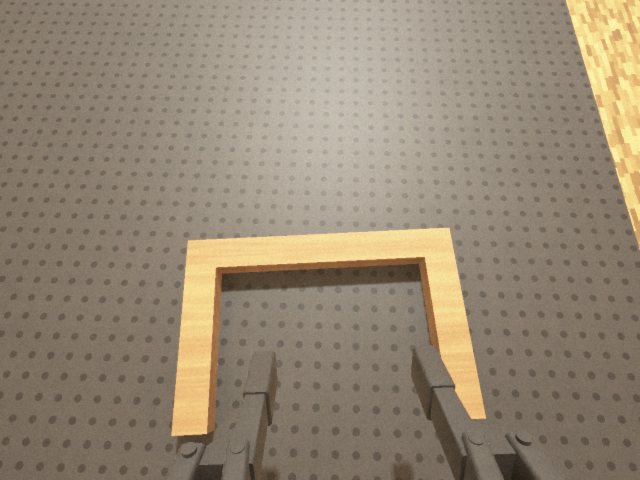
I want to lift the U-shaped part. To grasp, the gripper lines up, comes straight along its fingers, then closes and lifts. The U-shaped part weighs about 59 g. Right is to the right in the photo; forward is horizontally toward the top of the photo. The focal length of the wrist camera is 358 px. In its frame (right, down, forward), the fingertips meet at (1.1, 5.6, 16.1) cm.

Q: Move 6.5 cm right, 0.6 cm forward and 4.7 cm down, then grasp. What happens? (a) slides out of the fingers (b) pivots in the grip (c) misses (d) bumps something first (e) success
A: e
